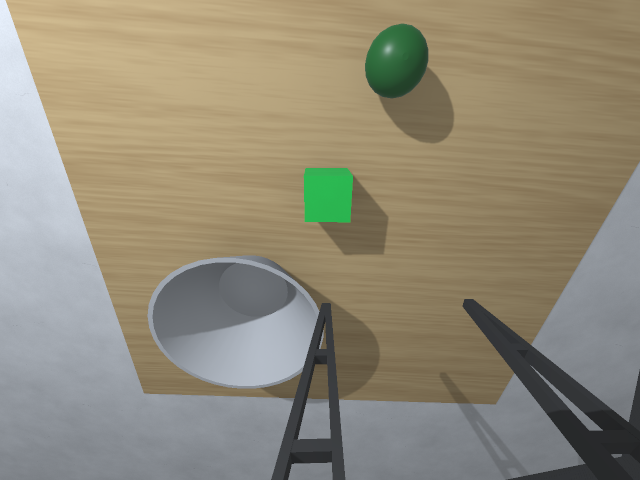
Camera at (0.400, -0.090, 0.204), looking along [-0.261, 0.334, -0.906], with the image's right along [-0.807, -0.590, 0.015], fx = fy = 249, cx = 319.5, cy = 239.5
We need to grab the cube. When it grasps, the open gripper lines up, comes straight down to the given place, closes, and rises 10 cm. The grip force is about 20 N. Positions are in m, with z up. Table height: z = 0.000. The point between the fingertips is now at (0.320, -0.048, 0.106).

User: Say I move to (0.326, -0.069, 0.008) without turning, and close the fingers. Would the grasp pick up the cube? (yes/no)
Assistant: no

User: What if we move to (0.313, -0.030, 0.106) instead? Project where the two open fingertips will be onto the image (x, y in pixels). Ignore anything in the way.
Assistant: (320, 334) and (445, 331)

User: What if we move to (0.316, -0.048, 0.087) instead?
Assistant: (334, 287) and (449, 284)
